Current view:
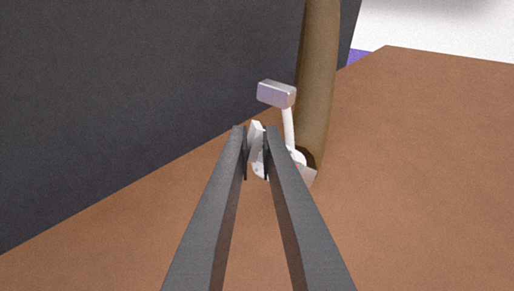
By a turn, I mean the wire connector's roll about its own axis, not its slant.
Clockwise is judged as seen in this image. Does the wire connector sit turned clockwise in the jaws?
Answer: yes

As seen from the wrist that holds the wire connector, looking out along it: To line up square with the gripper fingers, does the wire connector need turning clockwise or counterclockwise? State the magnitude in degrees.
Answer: 16 degrees counterclockwise

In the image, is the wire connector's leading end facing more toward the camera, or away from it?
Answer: away

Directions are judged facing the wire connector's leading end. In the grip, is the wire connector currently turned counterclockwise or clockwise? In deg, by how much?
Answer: 16 degrees counterclockwise

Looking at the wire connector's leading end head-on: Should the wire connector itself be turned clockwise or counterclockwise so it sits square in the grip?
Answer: clockwise
